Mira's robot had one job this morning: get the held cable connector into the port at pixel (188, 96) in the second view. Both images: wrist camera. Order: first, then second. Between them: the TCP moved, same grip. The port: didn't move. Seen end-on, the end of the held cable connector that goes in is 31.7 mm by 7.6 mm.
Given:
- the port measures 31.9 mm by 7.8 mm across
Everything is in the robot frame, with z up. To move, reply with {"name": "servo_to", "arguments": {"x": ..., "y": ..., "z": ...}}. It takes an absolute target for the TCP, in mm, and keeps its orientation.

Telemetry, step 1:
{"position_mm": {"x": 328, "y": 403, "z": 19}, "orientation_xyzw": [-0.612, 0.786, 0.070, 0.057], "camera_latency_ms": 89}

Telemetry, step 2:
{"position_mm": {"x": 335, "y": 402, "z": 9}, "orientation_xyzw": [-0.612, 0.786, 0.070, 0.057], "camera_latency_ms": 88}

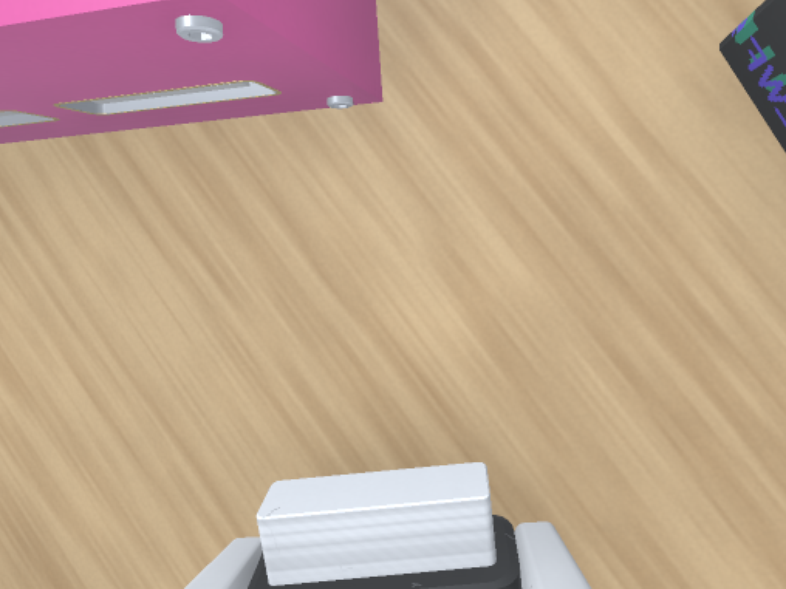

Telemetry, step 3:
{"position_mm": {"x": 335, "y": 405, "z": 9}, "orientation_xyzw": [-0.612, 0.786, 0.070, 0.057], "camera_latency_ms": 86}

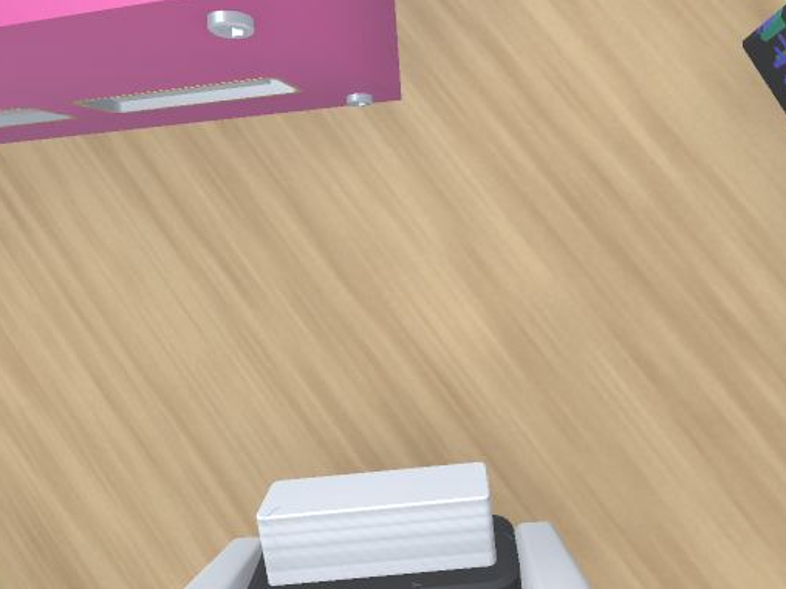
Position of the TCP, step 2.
{"x": 335, "y": 402, "z": 9}
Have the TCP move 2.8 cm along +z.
{"name": "servo_to", "arguments": {"x": 335, "y": 405, "z": 37}}
